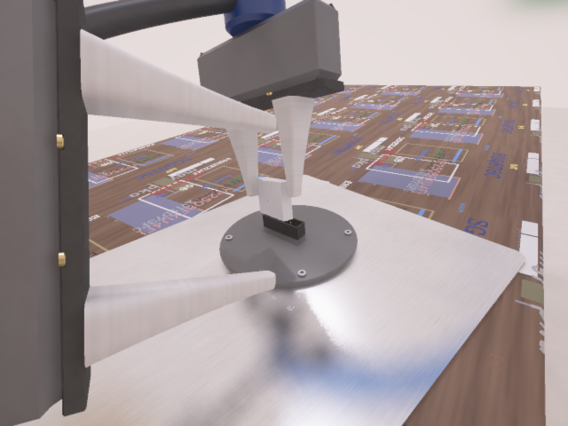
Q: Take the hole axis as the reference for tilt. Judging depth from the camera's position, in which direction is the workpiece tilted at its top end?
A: Away from the camera's position
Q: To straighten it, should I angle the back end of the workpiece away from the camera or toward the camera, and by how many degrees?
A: Toward the camera, 14 degrees
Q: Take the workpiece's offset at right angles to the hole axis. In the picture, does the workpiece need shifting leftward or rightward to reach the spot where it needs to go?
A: It needs shifting rightward.
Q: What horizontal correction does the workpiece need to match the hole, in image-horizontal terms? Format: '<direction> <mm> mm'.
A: right 5.9 mm
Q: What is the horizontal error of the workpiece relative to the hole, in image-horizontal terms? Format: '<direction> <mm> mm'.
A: left 5.9 mm
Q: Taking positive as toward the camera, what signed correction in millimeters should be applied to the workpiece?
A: -25.3 mm
